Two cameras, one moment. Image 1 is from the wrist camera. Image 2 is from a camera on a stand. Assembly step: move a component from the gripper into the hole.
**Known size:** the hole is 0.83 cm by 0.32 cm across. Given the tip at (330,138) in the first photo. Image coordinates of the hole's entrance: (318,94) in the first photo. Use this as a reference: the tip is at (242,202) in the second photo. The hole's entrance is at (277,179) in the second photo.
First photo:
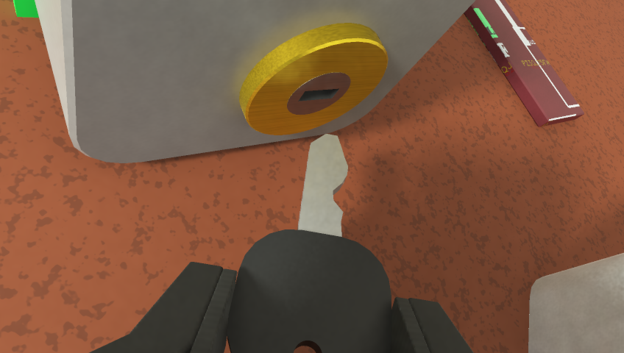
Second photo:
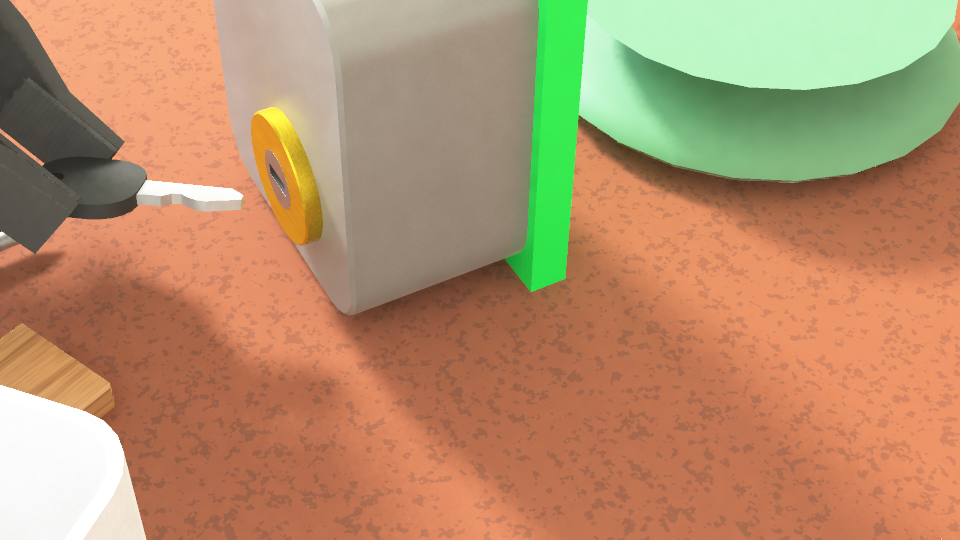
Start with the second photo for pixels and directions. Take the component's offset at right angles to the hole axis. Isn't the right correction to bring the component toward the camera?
Yes
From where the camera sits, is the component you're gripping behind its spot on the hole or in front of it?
Behind
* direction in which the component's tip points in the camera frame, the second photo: [0.99, 0.10, -0.03]
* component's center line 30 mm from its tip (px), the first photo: (314,286)
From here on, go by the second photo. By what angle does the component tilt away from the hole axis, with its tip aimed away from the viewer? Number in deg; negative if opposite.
-24.7
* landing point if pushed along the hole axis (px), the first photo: (313,103)
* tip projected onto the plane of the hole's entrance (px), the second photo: (279,190)
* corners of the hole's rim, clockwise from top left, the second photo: (269,162), (284,185), (286,196), (270,173)
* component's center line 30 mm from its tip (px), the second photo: (102,188)
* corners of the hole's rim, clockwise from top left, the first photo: (304,91), (339,88), (331,98), (298,101)
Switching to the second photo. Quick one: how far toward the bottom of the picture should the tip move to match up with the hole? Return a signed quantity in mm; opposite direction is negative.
-2.2
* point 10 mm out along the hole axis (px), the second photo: (233,194)
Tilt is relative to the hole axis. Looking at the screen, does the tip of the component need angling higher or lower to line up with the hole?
Higher
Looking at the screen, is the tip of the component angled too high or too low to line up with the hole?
Too low
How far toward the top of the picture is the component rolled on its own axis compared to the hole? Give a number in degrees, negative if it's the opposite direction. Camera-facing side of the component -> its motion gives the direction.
16.6
